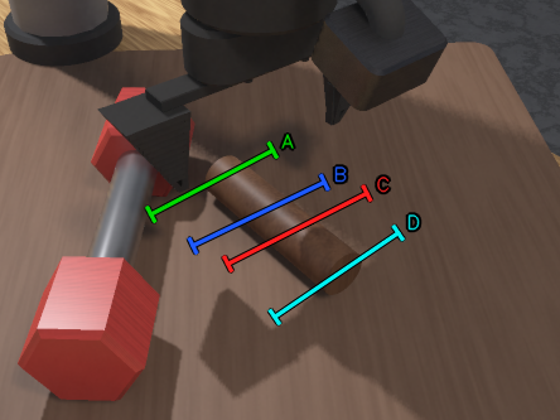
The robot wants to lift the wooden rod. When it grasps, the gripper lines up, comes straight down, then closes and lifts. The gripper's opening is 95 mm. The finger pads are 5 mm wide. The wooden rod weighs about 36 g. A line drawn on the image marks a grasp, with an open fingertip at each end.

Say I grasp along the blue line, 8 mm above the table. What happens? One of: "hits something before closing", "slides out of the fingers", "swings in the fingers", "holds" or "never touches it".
holds
